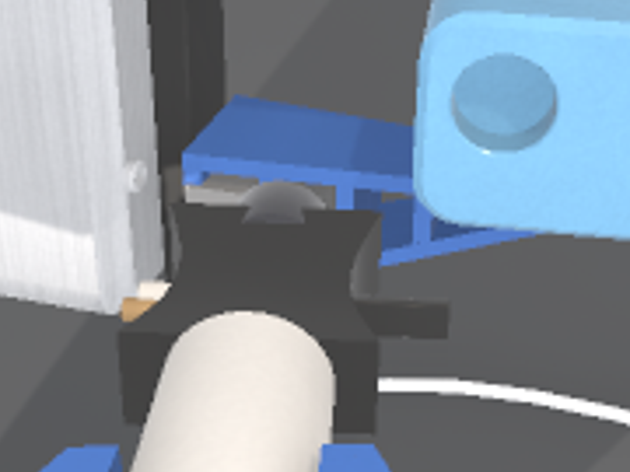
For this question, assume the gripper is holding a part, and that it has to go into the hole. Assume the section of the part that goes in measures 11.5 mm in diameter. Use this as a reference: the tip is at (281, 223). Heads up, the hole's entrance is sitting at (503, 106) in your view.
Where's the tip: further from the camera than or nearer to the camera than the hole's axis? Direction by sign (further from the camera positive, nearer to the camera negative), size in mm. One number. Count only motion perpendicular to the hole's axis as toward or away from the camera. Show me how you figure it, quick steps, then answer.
Tip at (281, 223), hole at (503, 106)
Gap along the axis ≈ 18.4 mm
Pushed straight in, it lands at (307, 153)
Its miss has a component of 86.9 px further from the camera
Scale that way ≈ 7.14 px/mm
Offset = 86.9 / 7.14 = 12.2 mm
=> 12.2

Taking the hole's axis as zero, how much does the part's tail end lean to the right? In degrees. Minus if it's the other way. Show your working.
Tip at (281, 223)
30 mm back along its center line: (251, 374)
If it were straight, that would be at (220, 385)
The difference has a component of 29.0 px to the right
At about 10.95 px/mm, that's 29.0 / 10.95 = 2.6 mm
Its tail end leans asin(2.6 / 30) = 5° that way, so its tip points to the left
=> 5

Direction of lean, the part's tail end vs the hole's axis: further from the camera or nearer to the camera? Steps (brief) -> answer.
Tip at (281, 223)
30 mm back along its center line: (251, 374)
If it were straight, that would be at (220, 385)
The difference has a component of 16.2 px nearer to the camera
At about 8.52 px/mm, that's 16.2 / 8.52 = 1.9 mm
Its tail end leans asin(1.9 / 30) = 4° that way, so its tip points further from the camera
=> Nearer
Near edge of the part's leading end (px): (287, 181)
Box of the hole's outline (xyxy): [450, 56, 557, 153]
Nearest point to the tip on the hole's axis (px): (501, 174)
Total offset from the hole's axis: 26.0 mm
